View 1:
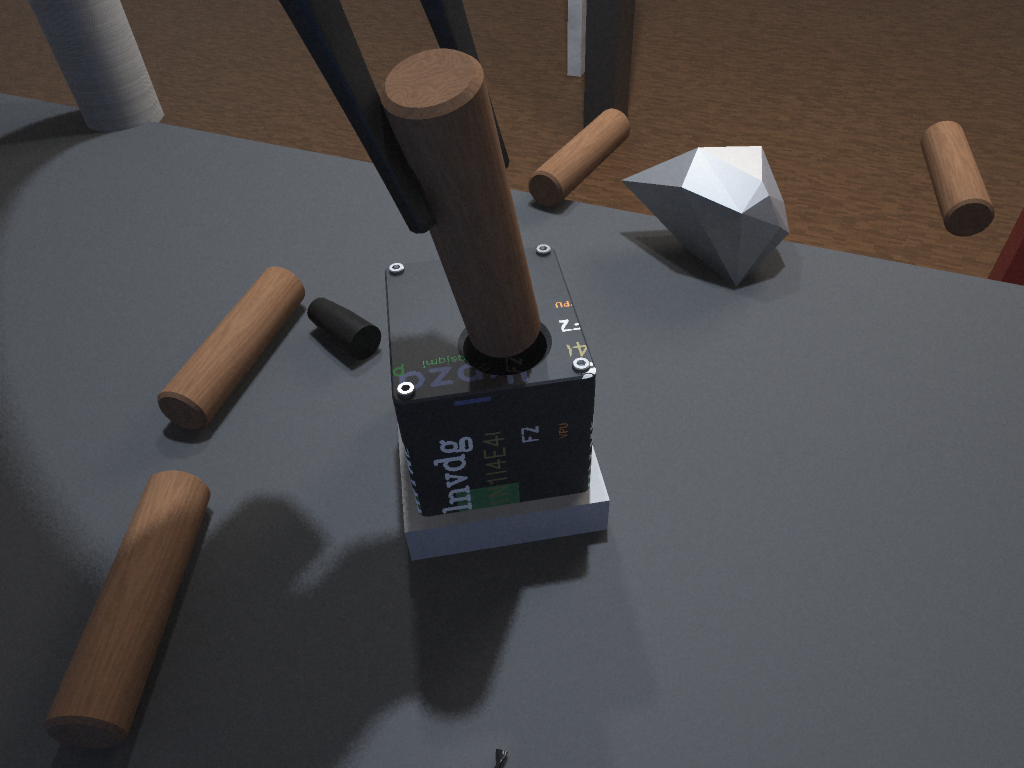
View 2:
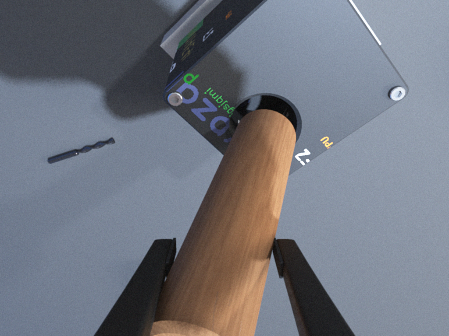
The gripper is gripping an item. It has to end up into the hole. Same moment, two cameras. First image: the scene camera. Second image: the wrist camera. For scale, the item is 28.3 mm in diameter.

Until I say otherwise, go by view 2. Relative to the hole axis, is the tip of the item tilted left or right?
right
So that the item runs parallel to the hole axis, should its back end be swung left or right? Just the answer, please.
right
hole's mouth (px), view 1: [504, 342]
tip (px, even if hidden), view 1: [505, 330]
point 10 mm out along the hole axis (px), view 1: [503, 322]
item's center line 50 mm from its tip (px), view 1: [479, 242]
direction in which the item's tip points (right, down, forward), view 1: [0.17, 0.53, 0.83]
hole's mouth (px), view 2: [263, 128]
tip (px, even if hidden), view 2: [266, 134]
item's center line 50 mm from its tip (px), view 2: [243, 201]
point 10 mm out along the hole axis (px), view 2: [265, 139]
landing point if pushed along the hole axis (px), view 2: [265, 128]
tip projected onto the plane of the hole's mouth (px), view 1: [506, 340]
